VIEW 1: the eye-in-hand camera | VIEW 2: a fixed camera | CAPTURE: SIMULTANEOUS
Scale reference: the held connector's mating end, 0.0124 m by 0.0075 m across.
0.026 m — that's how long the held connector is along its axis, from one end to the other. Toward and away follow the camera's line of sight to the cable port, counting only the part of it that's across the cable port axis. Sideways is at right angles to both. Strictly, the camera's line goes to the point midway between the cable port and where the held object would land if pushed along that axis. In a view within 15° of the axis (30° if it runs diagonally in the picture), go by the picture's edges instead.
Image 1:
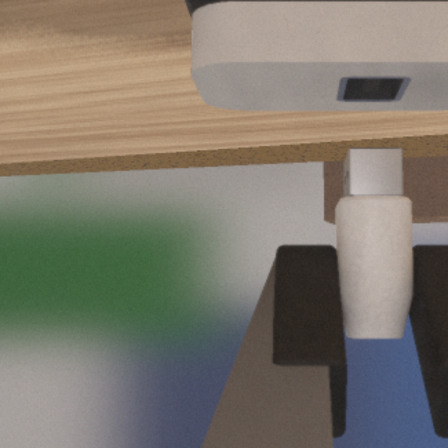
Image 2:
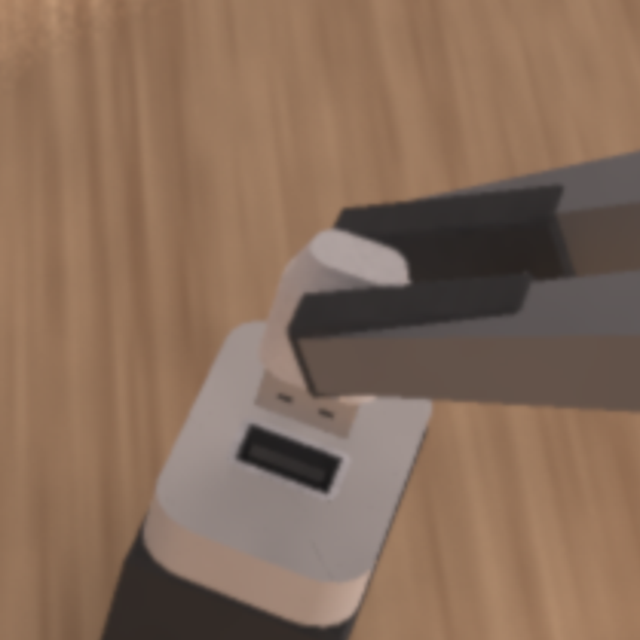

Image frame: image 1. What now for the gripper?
It's lined up and straight, so slide it straight in.
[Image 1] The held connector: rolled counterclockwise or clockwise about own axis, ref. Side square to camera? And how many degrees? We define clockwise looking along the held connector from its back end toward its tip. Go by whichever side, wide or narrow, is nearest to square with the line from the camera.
Clockwise, 5°
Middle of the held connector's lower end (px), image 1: (371, 154)
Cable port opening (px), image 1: (372, 89)
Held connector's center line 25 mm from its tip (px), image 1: (373, 328)
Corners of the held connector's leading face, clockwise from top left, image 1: (348, 147), (402, 147), (392, 161), (343, 161)
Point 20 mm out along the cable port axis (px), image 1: (373, 224)
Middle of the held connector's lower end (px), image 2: (307, 406)
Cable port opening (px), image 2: (288, 458)
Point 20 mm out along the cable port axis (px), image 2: (325, 350)
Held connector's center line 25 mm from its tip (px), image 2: (355, 263)
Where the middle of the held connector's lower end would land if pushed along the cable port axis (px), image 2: (289, 458)
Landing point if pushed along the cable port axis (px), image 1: (370, 89)
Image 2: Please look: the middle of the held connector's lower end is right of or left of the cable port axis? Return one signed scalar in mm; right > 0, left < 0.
+0.1
